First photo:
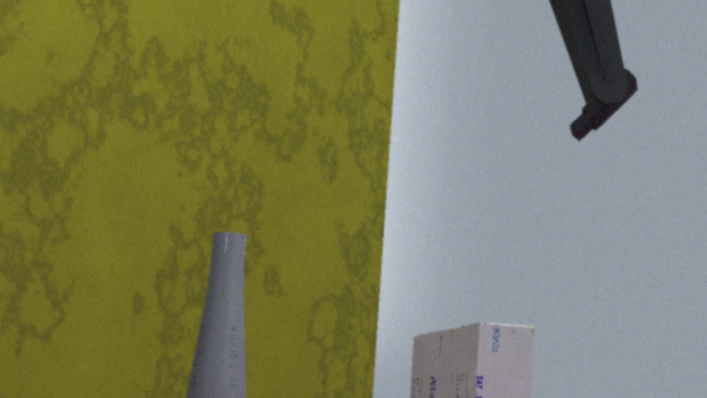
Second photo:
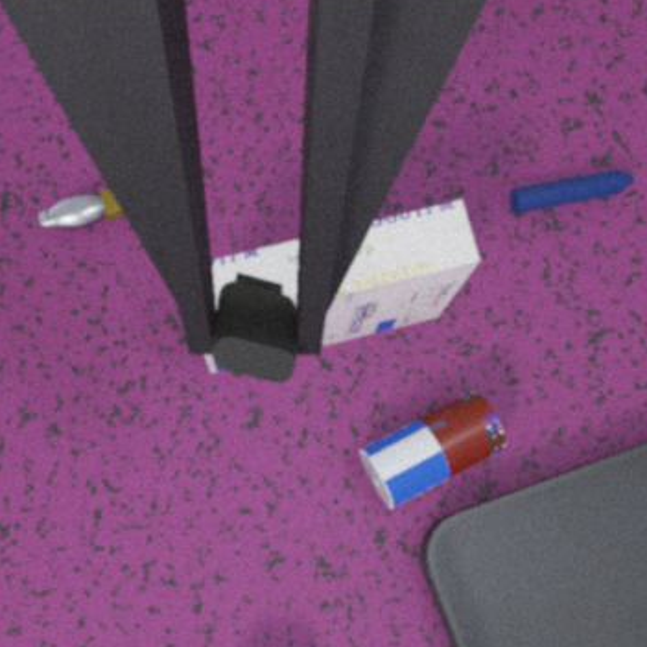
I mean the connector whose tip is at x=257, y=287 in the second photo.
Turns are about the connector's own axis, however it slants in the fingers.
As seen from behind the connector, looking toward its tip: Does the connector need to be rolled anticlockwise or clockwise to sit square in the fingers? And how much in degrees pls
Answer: Anticlockwise, 16°

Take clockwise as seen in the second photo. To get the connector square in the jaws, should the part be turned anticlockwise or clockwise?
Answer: Anticlockwise

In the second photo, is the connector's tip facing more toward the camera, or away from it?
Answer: Away

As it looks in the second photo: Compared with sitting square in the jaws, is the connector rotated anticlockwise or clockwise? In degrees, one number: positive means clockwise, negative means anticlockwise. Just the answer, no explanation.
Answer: 16

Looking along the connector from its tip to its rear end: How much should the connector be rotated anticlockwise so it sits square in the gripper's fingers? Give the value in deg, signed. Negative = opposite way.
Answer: -16
